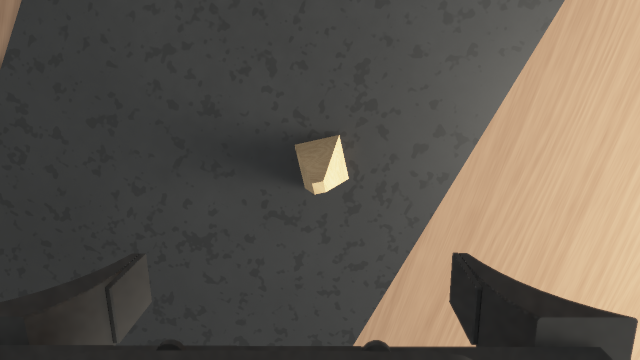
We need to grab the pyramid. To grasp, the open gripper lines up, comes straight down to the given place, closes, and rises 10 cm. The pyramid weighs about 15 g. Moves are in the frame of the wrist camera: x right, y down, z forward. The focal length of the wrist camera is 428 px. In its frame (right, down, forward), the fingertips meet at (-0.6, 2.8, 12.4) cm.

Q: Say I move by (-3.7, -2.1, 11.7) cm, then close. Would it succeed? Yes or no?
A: No
